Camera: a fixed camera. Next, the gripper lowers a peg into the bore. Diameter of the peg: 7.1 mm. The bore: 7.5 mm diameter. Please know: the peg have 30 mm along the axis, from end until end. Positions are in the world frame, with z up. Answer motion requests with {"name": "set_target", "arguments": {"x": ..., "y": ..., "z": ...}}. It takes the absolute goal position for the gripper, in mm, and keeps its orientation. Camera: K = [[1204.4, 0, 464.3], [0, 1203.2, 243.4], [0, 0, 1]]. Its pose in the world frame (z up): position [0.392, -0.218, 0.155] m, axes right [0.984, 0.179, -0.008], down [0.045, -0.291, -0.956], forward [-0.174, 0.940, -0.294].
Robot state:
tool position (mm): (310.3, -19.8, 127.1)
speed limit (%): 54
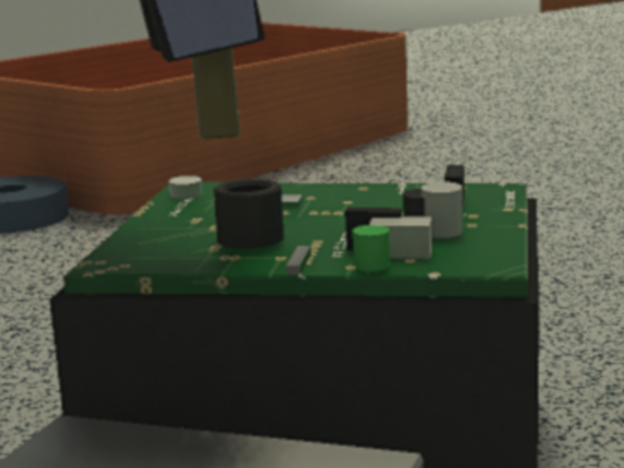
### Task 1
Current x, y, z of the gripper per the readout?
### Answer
(310.3, -19.8, 127.1)
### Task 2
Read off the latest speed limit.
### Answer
54%
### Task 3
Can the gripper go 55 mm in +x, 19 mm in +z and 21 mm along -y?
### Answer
{"name": "set_target", "arguments": {"x": 365.3, "y": -40.8, "z": 146.1}}
